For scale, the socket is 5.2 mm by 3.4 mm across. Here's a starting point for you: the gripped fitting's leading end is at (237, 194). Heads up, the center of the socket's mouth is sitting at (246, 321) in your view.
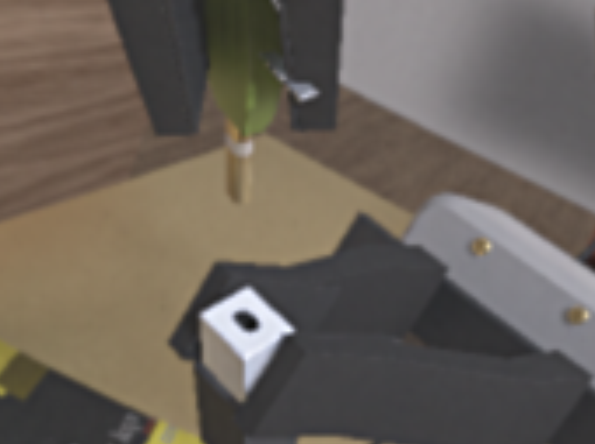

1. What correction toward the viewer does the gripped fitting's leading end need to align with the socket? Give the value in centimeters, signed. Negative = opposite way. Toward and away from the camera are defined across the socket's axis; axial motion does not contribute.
-0.07

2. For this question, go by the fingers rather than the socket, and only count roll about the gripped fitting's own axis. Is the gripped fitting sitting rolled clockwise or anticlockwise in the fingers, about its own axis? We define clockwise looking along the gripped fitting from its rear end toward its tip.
anticlockwise

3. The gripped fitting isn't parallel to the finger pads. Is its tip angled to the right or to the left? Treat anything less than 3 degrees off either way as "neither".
left

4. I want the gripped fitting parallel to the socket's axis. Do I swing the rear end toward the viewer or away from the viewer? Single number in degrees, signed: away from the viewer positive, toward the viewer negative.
-1

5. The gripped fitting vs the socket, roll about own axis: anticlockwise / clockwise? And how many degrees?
Hard to tell from this view: somewhere between 35 degrees clockwise and 4 degrees anticlockwise. A closer look or another angle would help.

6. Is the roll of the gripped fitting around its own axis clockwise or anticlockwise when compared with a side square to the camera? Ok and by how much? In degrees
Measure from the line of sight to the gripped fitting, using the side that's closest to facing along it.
Hard to tell from this view: somewhere between 2 degrees clockwise and 37 degrees anticlockwise. I'd look again from closer, or from another side.
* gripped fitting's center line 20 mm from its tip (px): (240, 77)
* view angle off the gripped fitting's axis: 48 degrees
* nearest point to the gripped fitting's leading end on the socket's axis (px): (246, 191)
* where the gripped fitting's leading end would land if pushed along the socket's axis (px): (238, 324)
